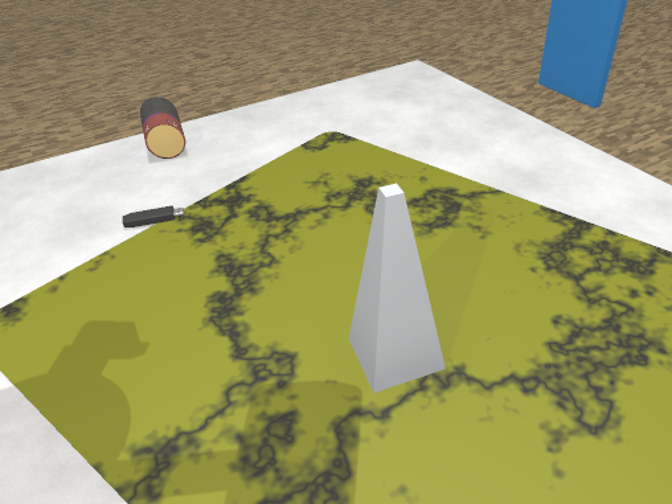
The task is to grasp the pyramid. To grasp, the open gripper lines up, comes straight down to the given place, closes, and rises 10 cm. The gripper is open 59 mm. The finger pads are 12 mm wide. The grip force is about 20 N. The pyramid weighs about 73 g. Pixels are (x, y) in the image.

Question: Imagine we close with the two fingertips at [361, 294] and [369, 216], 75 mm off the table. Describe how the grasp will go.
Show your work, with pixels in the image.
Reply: Way in: clear.
The fingers overlap it by 26 mm from their tips.
They meet a corner or a slope.
That's too steep for friction to hold.
Answer: It slips out as the fingers close.
